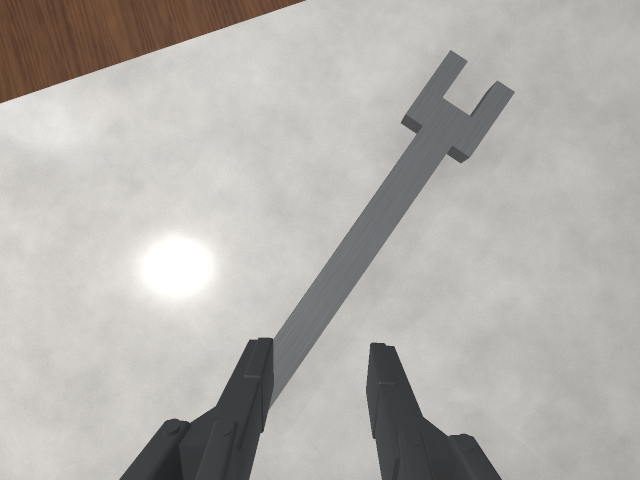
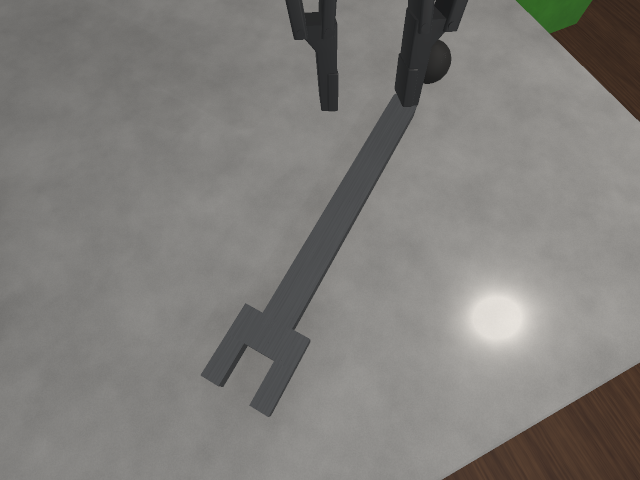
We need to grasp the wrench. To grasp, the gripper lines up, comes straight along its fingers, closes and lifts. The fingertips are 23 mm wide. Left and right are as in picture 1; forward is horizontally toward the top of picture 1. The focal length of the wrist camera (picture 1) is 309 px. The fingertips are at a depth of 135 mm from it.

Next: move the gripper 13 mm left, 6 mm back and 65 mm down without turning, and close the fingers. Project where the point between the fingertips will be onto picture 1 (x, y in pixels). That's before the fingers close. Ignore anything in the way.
(302, 339)

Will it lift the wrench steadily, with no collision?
No

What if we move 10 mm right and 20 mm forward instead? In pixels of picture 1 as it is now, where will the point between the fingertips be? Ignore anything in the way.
(343, 318)

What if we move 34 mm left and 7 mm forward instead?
(243, 349)
